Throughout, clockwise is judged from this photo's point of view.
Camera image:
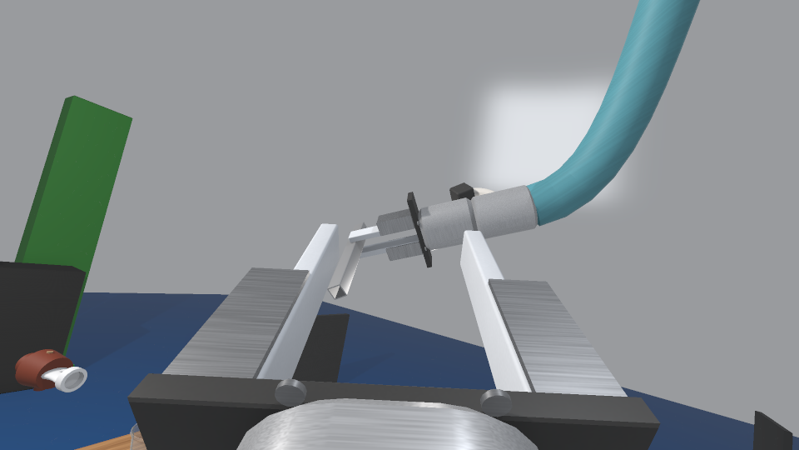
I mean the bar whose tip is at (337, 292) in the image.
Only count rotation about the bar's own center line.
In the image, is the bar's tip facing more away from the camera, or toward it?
toward
